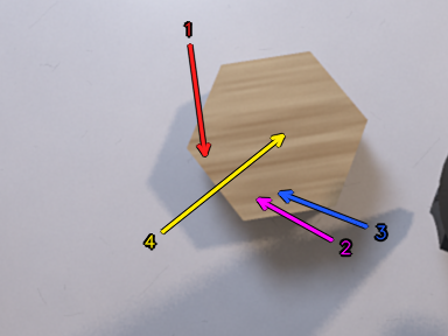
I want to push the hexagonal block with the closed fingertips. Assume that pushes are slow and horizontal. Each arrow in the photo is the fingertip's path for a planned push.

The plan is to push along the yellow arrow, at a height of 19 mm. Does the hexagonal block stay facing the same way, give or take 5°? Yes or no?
Yes
